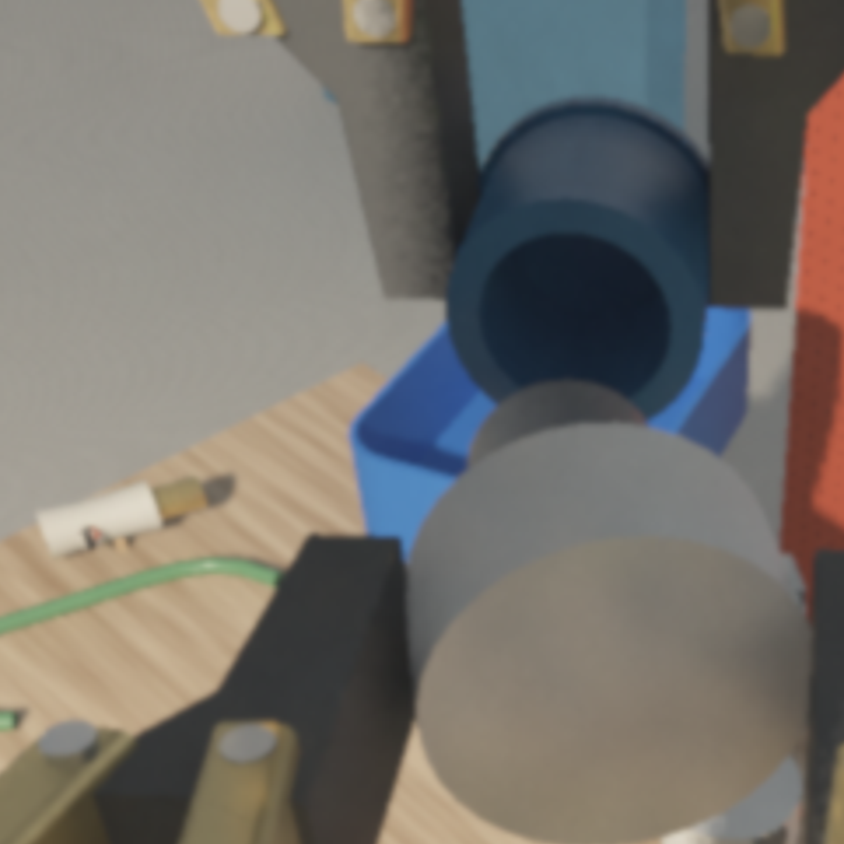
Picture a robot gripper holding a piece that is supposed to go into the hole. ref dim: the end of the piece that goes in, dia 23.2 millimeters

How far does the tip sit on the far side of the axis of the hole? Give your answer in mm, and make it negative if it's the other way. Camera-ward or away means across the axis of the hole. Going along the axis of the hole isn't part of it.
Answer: 13

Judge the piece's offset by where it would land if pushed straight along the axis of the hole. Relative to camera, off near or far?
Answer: Far

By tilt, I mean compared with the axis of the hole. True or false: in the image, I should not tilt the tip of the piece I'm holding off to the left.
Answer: True

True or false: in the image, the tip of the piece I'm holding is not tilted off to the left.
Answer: False
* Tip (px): (561, 460)
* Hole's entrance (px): (575, 324)
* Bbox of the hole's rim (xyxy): [478, 232, 671, 408]
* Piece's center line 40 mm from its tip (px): (613, 663)
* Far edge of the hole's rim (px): (555, 404)
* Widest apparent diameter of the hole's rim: 196 px
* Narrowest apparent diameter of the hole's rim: 172 px
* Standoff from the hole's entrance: 9 mm
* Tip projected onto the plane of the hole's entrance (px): (571, 421)
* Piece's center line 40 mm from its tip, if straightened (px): (512, 666)
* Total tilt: 15°
